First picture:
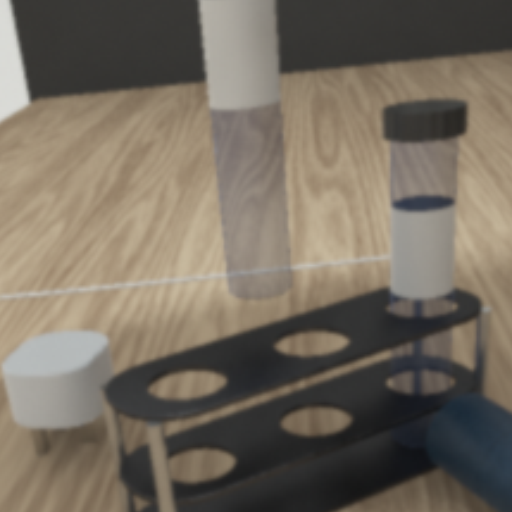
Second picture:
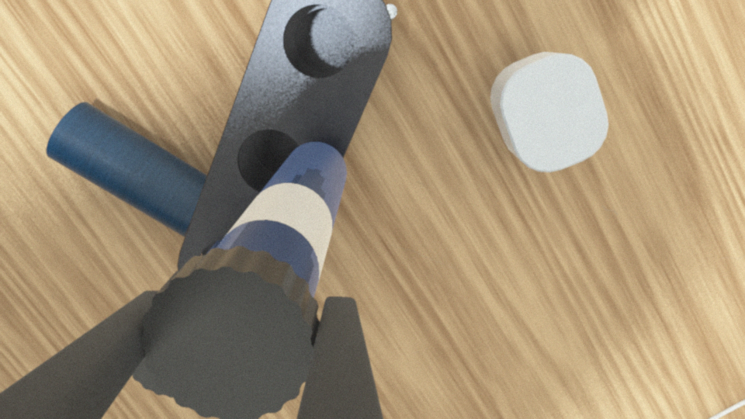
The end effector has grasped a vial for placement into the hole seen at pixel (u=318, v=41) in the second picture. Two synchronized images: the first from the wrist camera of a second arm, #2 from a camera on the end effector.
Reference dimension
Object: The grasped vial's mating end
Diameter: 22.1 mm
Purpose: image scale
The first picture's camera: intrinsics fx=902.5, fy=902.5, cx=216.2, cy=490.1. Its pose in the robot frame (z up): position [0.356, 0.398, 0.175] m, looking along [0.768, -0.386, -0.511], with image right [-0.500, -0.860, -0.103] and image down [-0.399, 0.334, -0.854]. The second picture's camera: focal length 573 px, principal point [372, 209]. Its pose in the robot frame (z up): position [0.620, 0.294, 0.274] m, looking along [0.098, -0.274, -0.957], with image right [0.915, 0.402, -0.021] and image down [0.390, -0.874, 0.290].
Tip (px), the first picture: [260, 290]
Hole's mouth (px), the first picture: [187, 381]
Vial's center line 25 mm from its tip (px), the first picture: [254, 217]
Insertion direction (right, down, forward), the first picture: [0.10, 0.85, 0.51]
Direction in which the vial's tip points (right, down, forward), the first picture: [0.10, 0.85, 0.51]
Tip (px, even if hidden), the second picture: [316, 171]
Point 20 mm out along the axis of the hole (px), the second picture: [311, 42]
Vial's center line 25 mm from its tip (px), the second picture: [307, 189]
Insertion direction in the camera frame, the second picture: [0.02, -0.29, 0.96]
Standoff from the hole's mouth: 16 mm
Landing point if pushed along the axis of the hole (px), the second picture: [321, 162]
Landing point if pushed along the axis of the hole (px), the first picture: [263, 333]
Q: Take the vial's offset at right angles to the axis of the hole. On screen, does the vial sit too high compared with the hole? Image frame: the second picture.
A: No
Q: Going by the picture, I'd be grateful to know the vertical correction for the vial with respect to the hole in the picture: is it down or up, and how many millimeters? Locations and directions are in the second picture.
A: Up, 45 mm
